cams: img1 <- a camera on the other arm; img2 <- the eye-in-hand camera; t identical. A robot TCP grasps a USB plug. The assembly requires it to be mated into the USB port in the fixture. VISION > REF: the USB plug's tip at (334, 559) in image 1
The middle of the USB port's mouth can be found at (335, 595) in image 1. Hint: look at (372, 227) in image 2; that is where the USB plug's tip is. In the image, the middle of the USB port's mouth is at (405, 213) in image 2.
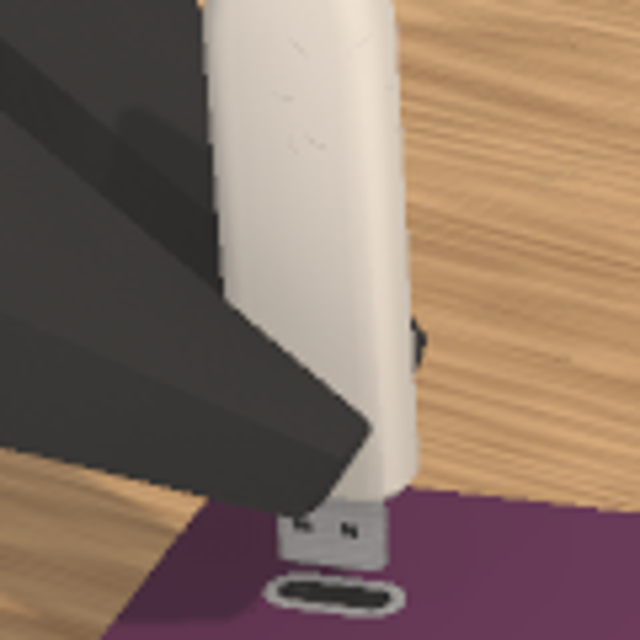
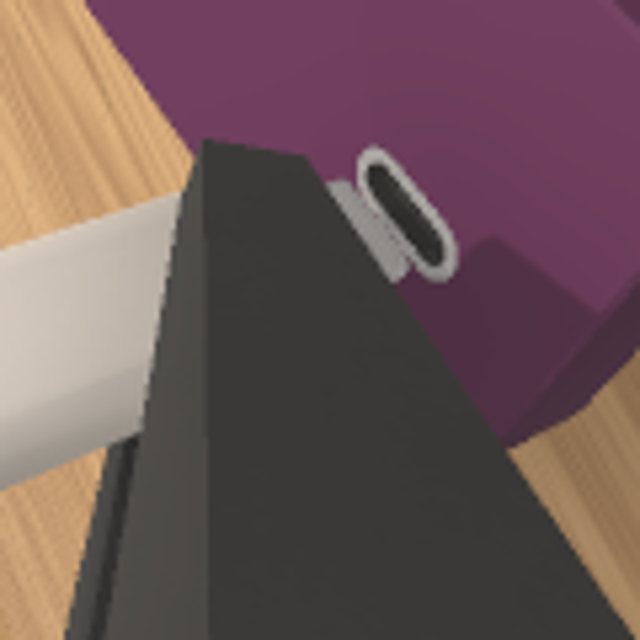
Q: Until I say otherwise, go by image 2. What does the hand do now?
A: It's lined up and straight, so push it straight in.
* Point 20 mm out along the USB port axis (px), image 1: (319, 348)
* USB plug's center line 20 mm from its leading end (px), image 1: (317, 311)
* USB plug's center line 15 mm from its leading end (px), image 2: (188, 295)
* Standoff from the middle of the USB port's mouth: 2.8 mm
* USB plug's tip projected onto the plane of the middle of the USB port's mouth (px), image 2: (403, 215)
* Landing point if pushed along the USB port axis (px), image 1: (336, 593)
